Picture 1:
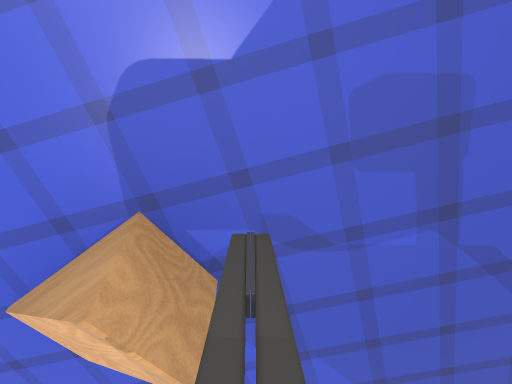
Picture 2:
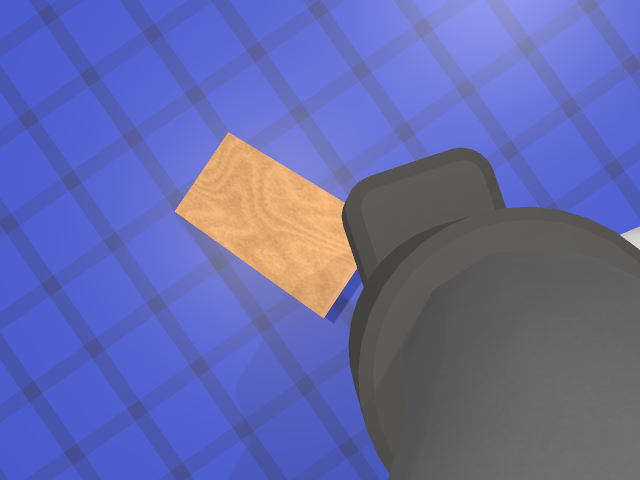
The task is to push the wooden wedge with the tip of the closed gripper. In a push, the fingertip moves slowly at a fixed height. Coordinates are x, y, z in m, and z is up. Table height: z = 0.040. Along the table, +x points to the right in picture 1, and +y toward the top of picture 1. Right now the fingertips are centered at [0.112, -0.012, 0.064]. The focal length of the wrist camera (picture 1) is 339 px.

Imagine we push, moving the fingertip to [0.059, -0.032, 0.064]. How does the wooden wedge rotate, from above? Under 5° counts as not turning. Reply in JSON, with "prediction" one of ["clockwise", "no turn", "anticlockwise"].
{"prediction": "anticlockwise"}

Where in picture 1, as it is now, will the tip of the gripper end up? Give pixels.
[98, 290]

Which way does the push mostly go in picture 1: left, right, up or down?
left

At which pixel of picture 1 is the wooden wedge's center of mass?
[117, 313]

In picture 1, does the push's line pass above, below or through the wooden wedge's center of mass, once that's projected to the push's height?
Above it

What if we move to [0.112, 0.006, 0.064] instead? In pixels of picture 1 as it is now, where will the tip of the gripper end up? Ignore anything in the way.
[250, 195]

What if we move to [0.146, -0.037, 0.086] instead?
[367, 353]

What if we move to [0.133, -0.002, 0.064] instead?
[322, 216]
